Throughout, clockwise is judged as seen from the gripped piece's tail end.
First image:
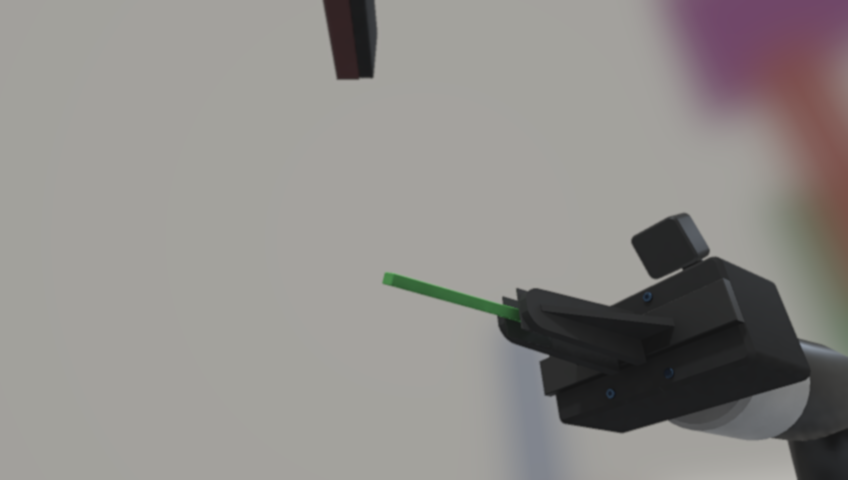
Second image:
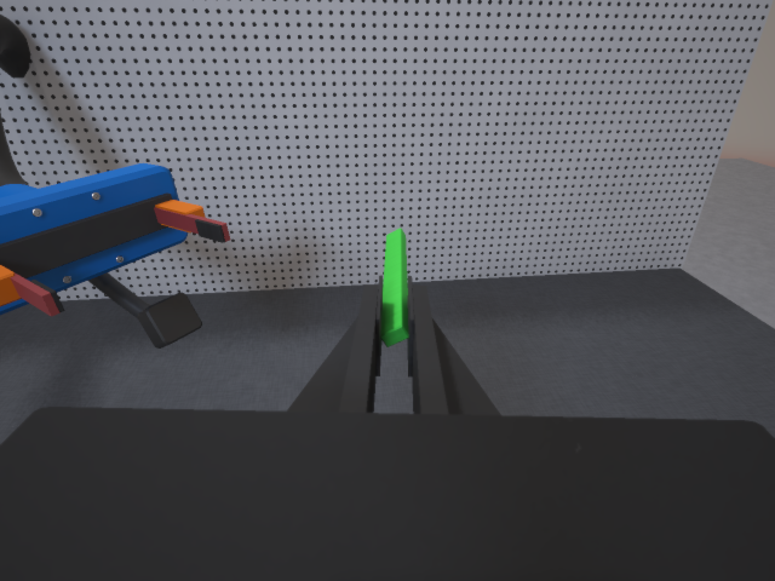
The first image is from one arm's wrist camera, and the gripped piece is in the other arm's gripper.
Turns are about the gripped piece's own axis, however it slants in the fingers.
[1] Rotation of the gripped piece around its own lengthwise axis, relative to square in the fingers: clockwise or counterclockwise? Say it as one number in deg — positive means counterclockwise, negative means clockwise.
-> 30

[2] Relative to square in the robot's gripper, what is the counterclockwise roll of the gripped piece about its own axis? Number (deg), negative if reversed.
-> 30
